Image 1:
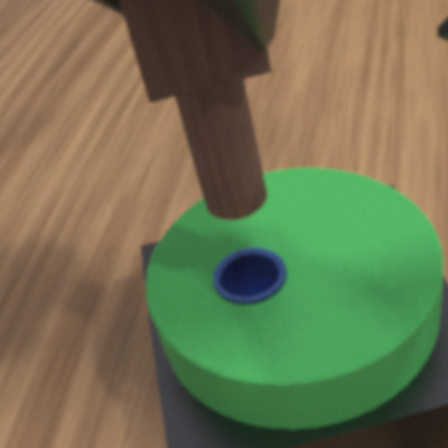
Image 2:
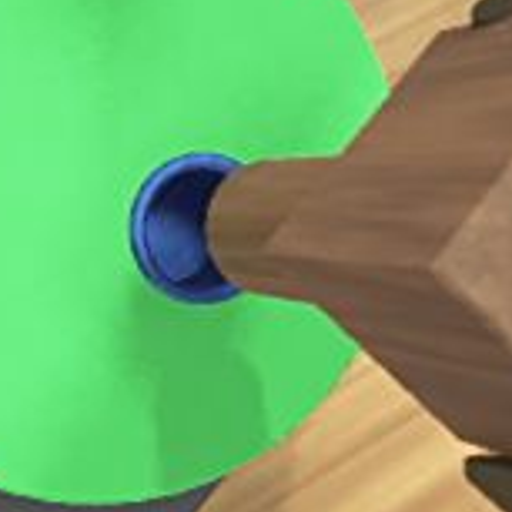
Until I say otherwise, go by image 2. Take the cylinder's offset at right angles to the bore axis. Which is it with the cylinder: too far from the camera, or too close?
Too close to the camera, 1.2 mm.
